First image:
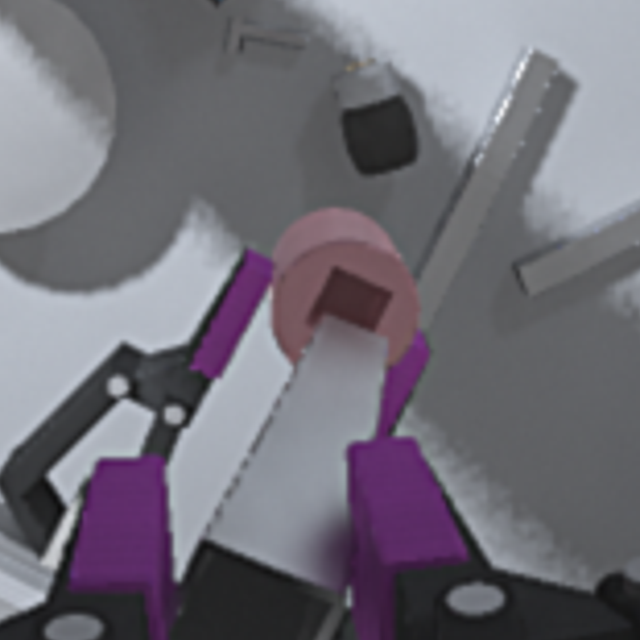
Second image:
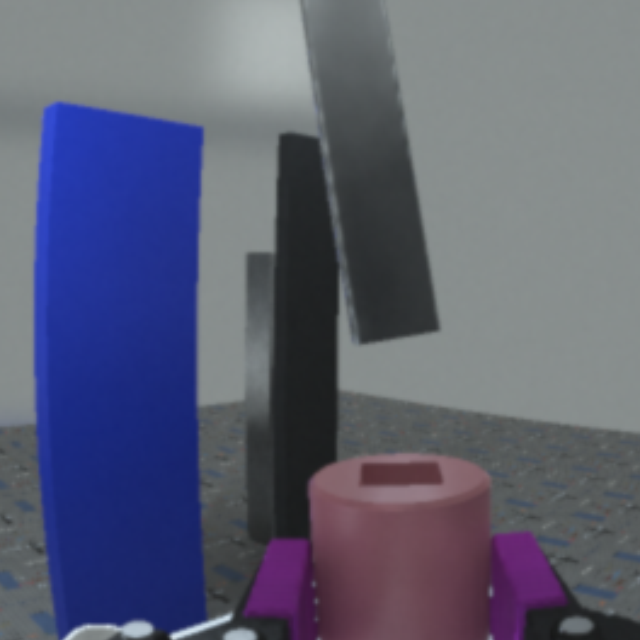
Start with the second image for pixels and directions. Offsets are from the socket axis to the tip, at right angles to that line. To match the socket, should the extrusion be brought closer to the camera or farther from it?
Farther

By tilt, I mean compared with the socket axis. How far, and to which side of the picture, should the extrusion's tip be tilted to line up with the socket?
8° to the left
